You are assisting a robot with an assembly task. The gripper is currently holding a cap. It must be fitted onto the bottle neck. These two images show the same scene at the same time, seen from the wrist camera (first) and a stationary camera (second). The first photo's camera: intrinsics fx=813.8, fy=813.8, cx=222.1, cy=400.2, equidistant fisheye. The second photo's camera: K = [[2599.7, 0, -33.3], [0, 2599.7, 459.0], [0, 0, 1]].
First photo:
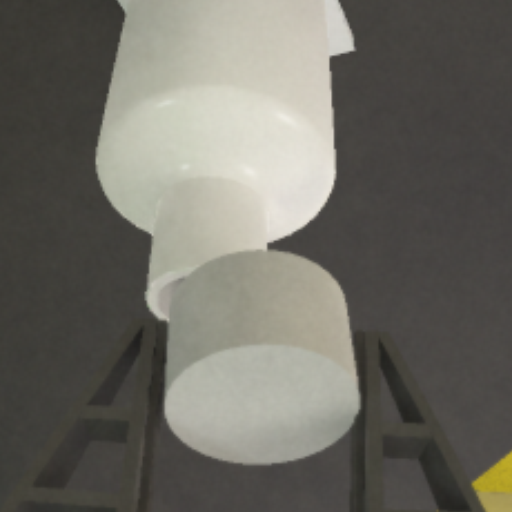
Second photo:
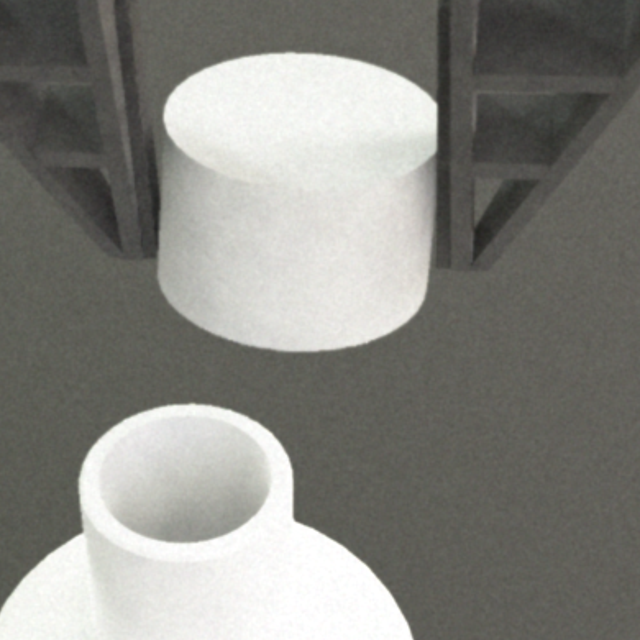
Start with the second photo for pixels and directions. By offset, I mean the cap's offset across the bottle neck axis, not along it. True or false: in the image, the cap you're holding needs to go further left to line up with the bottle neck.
True
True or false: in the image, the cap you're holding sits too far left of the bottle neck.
False
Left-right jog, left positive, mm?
9.6 mm
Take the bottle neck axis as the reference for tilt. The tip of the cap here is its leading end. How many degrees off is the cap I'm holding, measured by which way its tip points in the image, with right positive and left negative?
-4.8°
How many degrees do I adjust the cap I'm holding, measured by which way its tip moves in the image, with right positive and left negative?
4.8°
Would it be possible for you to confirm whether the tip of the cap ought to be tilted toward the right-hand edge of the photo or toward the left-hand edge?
It ought to be tilted toward the right-hand edge.
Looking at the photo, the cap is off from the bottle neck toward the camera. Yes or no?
No
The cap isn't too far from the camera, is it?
Yes, it is.
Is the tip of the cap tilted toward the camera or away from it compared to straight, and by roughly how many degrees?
Toward the camera, 10.6°
